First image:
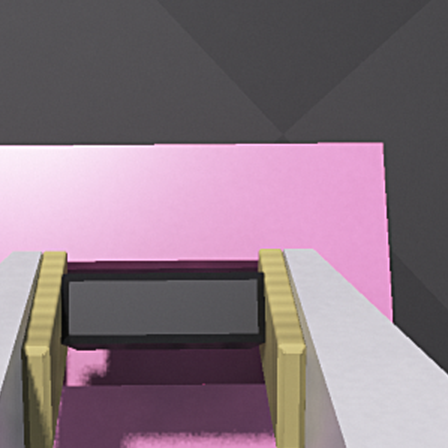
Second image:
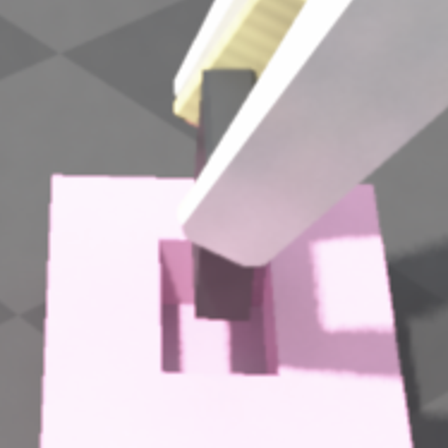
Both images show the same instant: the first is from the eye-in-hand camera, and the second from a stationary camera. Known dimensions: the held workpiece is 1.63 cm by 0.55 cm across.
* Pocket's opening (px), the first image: (163, 321)
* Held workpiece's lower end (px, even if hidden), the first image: (163, 320)
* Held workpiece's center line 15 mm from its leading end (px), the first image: (163, 311)
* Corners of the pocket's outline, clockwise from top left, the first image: (48, 261), (277, 259), (281, 384), (46, 386)
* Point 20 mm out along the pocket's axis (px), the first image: (163, 310)
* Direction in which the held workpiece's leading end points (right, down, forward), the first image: [0.00, 0.27, 0.96]
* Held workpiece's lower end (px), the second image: (219, 275)
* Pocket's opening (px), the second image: (216, 304)
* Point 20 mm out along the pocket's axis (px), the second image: (229, 146)
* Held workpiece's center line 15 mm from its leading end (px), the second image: (228, 155)
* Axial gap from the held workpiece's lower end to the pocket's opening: 3.9 mm
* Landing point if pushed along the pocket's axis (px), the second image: (216, 304)
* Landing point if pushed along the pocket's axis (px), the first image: (163, 321)
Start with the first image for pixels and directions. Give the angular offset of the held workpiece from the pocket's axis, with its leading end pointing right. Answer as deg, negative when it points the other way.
0
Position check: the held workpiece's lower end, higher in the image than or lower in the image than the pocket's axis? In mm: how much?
0.0 mm
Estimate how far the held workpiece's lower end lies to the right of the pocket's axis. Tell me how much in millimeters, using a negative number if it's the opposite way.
0.0
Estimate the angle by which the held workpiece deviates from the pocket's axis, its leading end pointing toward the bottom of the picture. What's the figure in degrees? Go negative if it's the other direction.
0
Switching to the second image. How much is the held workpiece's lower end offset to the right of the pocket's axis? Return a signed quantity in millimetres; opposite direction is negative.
0.0
